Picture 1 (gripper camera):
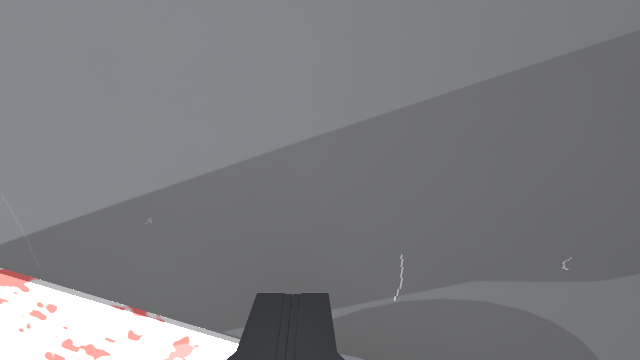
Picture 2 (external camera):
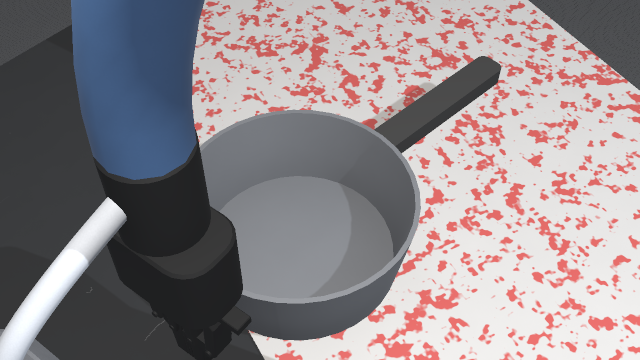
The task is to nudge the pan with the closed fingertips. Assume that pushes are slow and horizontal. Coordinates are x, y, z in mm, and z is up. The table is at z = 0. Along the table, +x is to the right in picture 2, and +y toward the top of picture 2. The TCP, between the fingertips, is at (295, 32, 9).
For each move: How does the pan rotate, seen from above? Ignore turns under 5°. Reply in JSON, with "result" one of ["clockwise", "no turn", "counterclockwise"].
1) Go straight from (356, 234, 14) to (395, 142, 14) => {"result": "clockwise"}
